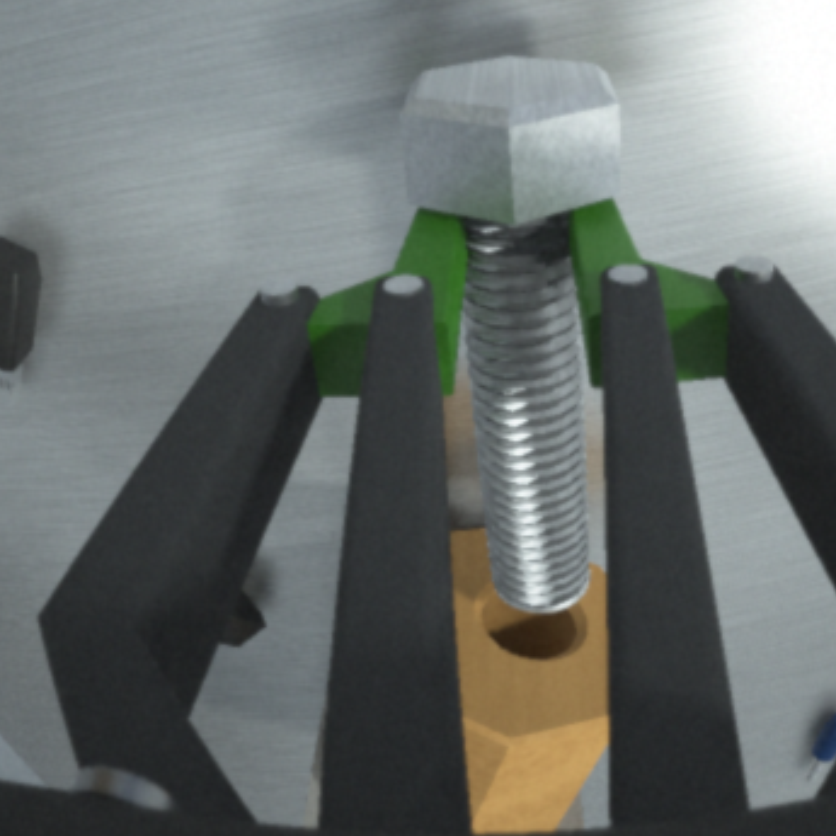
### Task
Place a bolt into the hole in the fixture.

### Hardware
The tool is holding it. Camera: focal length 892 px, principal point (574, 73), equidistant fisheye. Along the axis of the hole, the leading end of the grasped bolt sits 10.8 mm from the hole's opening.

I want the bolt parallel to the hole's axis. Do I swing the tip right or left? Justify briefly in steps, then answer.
Tip at (541, 581)
50 mm back along its center line: (526, 383)
If it were straight, that would be at (613, 390)
The difference has a component of 82.9 px left
At about 5.78 px/mm, that's 82.9 / 5.78 = 14.3 mm
Its tail end leans asin(14.3 / 50) = 17° that way, so its tip points right
Answer: Left
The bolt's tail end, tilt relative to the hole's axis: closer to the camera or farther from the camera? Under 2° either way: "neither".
Closer
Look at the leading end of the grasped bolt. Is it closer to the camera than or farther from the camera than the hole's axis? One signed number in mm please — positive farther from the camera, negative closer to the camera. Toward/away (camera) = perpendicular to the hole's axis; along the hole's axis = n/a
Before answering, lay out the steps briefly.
Tip at (541, 581), hole at (531, 616)
Gap along the axis ≈ 10.8 mm
Pushed straight in, it lands at (528, 613)
Its miss has a component of 2.2 px farther from the camera
Scale that way ≈ 3.33 px/mm
Offset = 2.2 / 3.33 = 0.7 mm
Answer: 0.7
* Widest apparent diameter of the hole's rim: 97 px
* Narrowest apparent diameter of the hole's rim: 67 px
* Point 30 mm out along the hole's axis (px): (570, 519)
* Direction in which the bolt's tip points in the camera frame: [0.03, 0.97, 0.24]
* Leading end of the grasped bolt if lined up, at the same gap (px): (544, 584)
